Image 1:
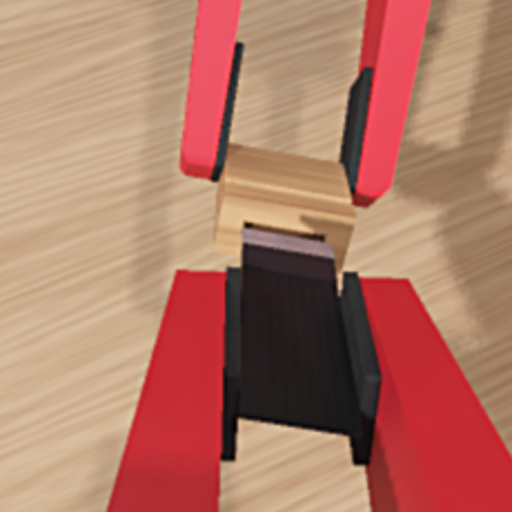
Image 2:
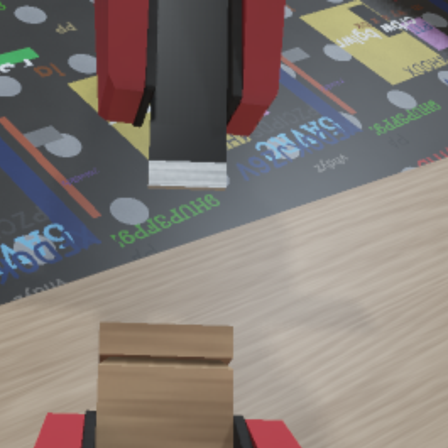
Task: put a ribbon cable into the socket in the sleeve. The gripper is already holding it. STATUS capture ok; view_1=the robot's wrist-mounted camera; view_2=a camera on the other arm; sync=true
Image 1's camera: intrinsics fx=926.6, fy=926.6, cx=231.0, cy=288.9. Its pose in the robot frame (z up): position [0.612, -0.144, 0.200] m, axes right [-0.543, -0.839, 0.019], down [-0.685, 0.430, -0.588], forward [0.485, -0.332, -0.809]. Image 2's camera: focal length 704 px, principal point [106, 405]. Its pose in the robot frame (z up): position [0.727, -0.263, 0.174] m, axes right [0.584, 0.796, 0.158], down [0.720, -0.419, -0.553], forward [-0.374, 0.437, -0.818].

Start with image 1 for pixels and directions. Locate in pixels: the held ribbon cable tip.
[286, 239]
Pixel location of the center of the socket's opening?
[283, 235]
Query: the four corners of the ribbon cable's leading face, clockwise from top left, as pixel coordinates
[242, 228], [331, 244], [329, 250], [241, 235]
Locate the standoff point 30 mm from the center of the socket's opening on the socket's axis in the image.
[292, 340]
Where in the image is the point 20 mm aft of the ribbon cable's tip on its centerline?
[292, 320]
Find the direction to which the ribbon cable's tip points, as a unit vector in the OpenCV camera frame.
[0.02, -0.49, 0.87]
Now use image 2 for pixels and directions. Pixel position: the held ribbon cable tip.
[186, 188]
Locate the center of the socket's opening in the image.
[163, 332]
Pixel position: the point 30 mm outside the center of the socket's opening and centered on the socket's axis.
[167, 157]
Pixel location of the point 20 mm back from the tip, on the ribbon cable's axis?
[189, 68]
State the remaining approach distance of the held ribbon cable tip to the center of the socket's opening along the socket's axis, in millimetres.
20.2 mm
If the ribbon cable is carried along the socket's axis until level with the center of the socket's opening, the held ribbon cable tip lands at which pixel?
[184, 316]
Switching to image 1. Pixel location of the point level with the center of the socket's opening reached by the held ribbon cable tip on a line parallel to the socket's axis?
[281, 179]
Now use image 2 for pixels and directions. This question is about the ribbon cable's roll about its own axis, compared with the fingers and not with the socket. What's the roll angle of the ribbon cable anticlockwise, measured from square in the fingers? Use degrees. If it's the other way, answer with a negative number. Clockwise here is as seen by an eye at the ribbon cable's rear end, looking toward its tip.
-8
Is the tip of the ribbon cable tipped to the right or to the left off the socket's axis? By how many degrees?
0°
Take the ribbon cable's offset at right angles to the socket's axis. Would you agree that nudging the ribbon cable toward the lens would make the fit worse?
Yes
